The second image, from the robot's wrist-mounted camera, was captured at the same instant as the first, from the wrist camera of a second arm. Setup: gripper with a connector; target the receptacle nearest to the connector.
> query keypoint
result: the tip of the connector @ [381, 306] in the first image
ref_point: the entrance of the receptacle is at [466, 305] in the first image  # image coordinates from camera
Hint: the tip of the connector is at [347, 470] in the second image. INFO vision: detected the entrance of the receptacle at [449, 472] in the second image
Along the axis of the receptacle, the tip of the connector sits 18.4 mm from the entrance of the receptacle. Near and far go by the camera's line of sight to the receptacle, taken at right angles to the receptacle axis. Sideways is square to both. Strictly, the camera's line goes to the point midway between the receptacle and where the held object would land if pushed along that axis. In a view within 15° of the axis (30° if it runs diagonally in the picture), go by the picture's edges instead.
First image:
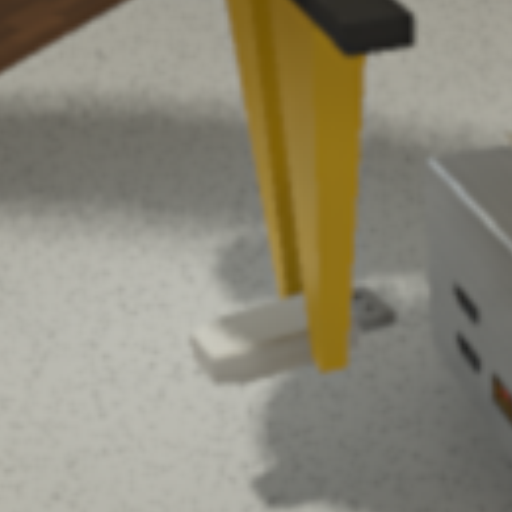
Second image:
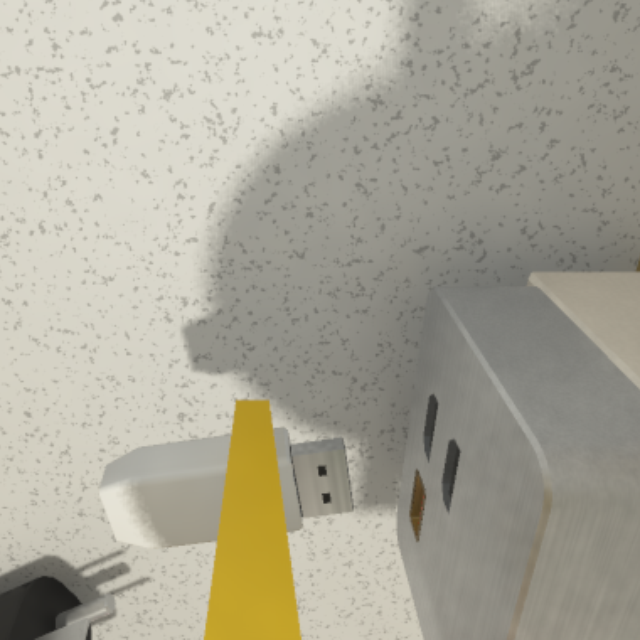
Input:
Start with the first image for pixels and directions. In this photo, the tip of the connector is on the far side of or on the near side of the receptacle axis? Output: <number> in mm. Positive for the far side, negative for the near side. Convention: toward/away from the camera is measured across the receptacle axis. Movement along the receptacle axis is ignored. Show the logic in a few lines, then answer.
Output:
The first image: tip at [381, 306], receptacle at [466, 305]
The second image: tip at [347, 470], receptacle at [449, 472]
Let g be the gap along the axis, d the offset away from the first image's camera, and s the offset downward in the first image
s ≈ -3.5 mm
In the first image it looks 17.9 mm out along the axis: 0.95 g + 0.3 d = 17.9
In the second image it looks -0.3 mm across the axis (down is positive): -0.96 d - 0.28 s = -0.3
Solving: g = 18.4 mm, d = 1.3 mm
=> 1.3
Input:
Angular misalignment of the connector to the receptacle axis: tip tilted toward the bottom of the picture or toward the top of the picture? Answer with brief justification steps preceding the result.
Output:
Tip at [381, 306]
30 mm back along its center line: [252, 344]
If it were straight, that would be at [244, 334]
The difference has a component of 11.1 px toward the bottom of the picture
At about 4.82 px/mm, that's 11.1 / 4.82 = 2.3 mm
Its tail end leans asin(2.3 / 30) = 4° that way, so its tip points toward the top of the picture
=> up
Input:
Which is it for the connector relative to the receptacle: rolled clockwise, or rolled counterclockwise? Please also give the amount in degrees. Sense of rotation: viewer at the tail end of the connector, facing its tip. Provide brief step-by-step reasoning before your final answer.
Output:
Across its tip, its midline runs from [380, 297] to [381, 315]
Matched to the receptacle, that would run from [380, 297] to [381, 315]
So it's rolled about 0°
=> 0°
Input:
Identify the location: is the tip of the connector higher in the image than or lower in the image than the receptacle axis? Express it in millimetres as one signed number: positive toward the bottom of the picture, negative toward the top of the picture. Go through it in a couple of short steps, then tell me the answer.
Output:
Tip at [381, 306], receptacle at [466, 305]
Gap along the axis ≈ 18.4 mm
Pushed straight in, it lands at [461, 290]
Its miss has a component of 16.0 px toward the top of the picture
Scale that way ≈ 4.64 px/mm
Offset = 16.0 / 4.64 = 3.4 mm
=> -3.4
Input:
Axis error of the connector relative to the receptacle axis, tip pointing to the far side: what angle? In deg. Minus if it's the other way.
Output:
9
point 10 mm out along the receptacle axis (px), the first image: [423, 314]
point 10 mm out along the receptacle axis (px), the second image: [392, 472]
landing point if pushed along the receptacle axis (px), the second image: [456, 470]
